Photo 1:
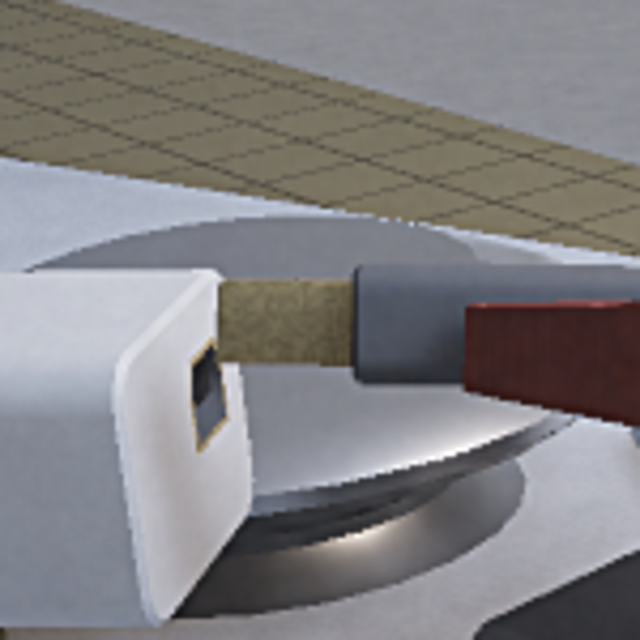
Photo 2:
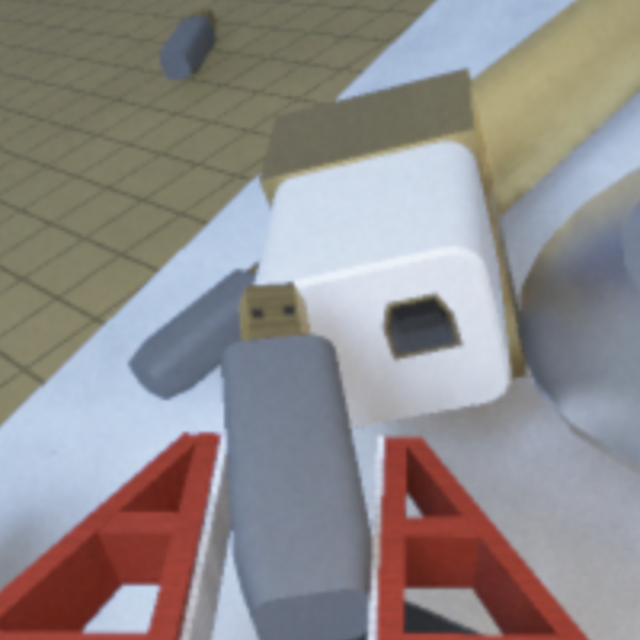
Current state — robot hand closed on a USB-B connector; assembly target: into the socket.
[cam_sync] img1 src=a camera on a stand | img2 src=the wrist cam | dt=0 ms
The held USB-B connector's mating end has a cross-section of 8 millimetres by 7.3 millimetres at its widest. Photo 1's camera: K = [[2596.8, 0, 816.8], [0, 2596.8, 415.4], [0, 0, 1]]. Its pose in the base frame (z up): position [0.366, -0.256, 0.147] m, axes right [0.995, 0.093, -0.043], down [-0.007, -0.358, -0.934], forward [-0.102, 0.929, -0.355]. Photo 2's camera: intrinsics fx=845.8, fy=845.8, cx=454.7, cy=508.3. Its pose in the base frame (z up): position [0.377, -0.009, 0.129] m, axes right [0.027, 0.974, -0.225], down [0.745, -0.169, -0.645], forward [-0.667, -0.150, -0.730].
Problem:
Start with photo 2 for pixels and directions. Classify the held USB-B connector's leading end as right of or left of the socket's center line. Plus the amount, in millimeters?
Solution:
18.8 mm left
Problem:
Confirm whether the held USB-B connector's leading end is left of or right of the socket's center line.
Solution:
left
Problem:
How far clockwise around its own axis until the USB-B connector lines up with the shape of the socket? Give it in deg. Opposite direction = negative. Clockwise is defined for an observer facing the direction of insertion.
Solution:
-16
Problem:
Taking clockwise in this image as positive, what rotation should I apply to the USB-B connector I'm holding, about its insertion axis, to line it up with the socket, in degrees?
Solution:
-16°
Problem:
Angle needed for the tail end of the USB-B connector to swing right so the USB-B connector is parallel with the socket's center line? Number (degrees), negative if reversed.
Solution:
-11
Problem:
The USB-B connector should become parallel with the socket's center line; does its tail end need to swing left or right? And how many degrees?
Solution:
11° left
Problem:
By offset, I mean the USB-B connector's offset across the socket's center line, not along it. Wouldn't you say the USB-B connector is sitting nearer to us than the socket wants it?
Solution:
Yes
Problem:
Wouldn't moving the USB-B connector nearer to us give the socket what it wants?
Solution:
No
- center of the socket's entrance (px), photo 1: (207, 392)
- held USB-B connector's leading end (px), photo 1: (222, 320)
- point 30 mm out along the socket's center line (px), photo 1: (511, 390)
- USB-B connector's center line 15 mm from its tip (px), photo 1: (391, 322)
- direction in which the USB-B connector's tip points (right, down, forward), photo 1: [-1.00, -0.01, -0.09]
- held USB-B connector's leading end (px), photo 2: (273, 307)
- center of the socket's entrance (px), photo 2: (419, 326)
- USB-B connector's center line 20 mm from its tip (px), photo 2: (287, 421)
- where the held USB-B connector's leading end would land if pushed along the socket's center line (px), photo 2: (280, 271)
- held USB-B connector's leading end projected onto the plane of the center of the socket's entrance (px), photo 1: (137, 321)
